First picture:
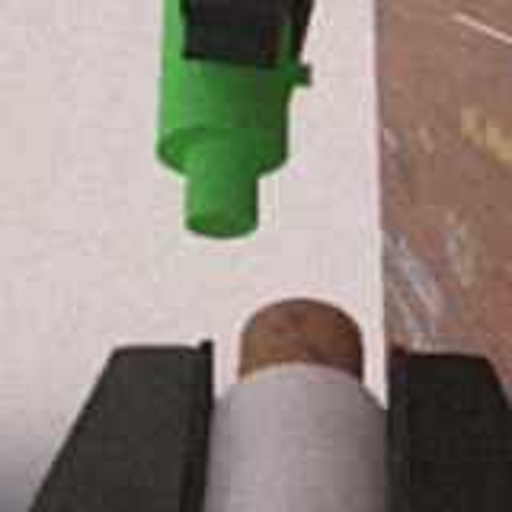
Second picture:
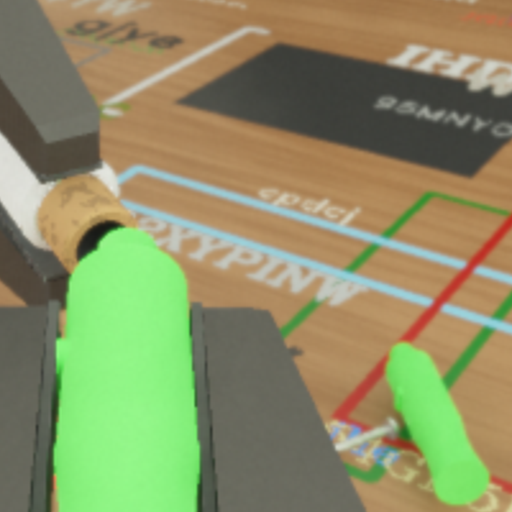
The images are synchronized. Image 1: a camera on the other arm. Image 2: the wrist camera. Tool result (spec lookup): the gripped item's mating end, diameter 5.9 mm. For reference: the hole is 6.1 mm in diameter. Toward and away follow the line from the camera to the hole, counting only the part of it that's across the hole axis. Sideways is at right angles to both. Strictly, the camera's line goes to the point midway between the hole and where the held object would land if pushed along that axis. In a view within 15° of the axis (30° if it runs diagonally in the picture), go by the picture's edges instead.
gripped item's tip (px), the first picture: (221, 226)
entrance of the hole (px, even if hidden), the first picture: (301, 339)
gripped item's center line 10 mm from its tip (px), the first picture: (223, 113)
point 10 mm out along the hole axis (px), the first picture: (304, 249)
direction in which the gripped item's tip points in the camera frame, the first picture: [0.01, 0.88, -0.48]
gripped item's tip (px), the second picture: (127, 252)
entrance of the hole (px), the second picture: (102, 245)
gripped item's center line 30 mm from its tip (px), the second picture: (127, 490)
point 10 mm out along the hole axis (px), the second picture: (145, 299)
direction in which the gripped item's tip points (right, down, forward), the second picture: [0.00, -0.46, 0.89]
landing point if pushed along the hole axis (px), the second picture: (84, 199)
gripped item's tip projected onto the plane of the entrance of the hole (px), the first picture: (211, 315)

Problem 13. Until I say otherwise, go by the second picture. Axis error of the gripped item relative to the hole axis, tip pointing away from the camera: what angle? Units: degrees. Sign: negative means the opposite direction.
16

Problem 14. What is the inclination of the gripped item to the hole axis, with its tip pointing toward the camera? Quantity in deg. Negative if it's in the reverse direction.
-16

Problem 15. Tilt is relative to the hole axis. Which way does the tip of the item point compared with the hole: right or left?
Right

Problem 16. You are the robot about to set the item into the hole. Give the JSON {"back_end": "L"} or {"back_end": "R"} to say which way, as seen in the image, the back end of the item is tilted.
{"back_end": "L"}

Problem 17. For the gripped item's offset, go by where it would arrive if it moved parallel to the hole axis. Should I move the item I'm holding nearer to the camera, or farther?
I should move it farther.

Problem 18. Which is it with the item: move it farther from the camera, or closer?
Move it farther from the camera, 6.8 mm.

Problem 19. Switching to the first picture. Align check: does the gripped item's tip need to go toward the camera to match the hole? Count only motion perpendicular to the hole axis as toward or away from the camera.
no

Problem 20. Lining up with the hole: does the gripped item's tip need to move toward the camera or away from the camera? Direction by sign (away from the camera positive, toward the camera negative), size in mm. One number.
1.9
